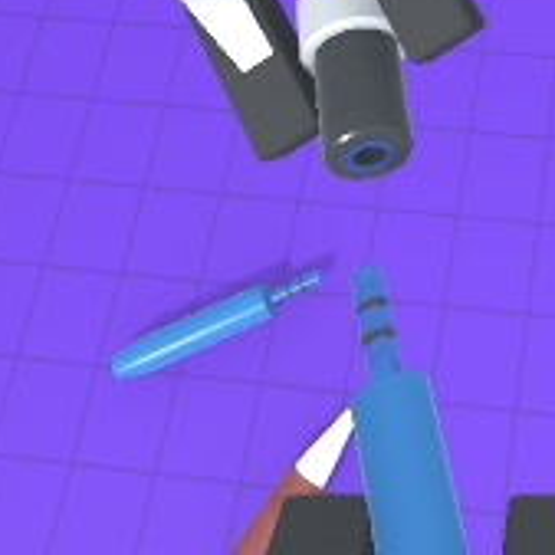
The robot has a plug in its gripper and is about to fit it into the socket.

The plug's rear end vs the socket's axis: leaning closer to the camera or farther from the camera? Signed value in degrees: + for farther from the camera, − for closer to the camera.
-0.9
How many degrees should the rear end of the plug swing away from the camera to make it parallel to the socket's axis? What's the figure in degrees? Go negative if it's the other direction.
0.9
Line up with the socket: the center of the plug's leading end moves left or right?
right
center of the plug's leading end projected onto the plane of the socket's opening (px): (353, 168)
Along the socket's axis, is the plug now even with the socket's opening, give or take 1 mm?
no
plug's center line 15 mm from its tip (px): (391, 403)
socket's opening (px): (369, 156)
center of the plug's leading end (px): (365, 270)
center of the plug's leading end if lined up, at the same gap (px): (382, 257)
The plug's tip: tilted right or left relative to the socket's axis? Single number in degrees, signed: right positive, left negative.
-4.4
